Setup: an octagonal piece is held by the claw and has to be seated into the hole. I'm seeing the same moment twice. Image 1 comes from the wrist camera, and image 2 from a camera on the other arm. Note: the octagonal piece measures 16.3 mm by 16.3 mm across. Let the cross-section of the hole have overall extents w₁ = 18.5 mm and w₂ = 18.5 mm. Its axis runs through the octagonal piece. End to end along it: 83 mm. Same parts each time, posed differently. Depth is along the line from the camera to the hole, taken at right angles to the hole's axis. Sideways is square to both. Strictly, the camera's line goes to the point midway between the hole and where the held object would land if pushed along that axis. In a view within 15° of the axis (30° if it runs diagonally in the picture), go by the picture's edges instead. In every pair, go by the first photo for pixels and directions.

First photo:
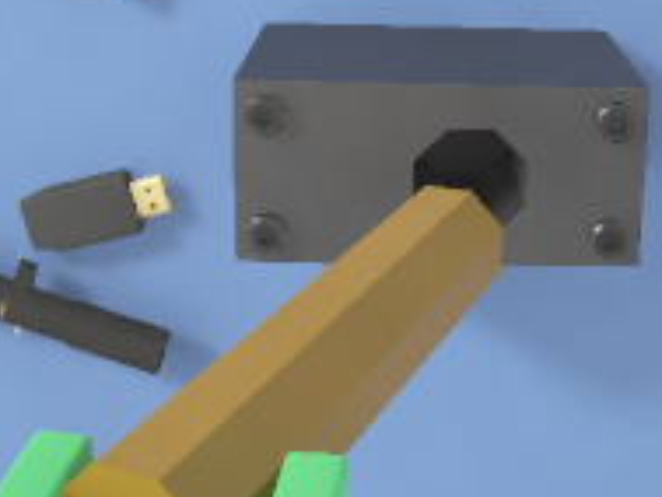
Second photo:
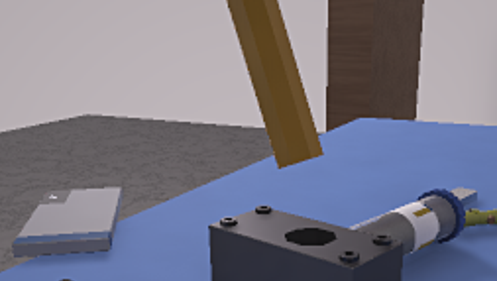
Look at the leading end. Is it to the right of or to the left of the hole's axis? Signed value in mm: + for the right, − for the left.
-4.4

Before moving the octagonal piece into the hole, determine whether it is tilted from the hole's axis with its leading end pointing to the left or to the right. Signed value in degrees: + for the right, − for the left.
21
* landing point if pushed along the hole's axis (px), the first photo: (442, 184)

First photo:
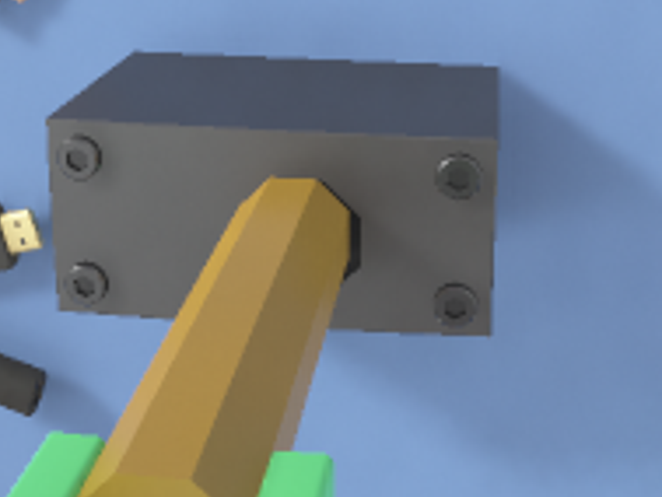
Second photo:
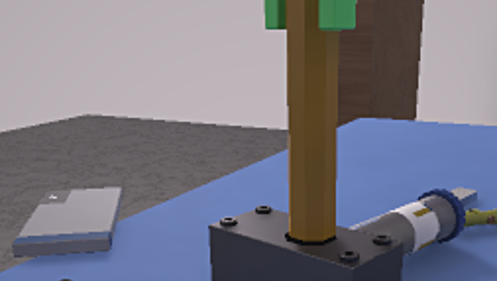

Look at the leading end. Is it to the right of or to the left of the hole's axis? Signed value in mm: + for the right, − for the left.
-1.2

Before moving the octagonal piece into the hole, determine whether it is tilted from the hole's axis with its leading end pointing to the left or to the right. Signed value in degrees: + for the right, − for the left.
0

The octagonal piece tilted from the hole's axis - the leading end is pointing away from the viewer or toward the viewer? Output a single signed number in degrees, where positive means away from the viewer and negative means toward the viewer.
-1
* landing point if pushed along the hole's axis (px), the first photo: (295, 229)

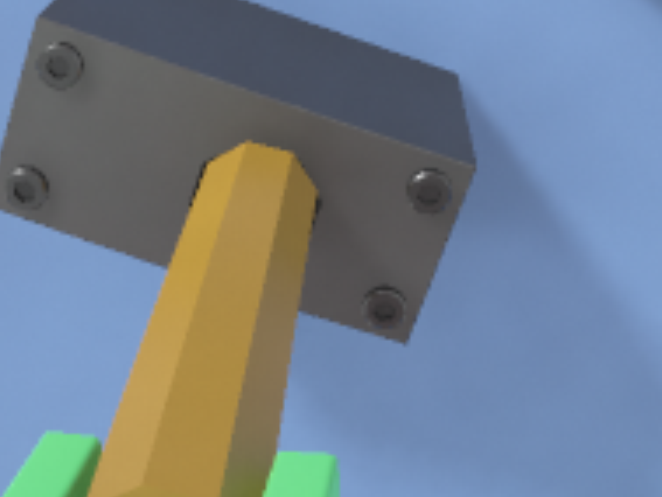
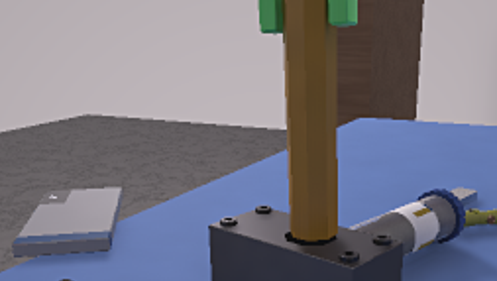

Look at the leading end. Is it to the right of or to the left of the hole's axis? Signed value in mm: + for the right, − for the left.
0.2

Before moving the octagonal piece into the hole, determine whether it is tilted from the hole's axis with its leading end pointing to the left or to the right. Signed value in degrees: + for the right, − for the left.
1

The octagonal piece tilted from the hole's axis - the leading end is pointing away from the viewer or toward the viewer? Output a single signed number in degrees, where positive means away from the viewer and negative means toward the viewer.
-2
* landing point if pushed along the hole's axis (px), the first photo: (258, 194)
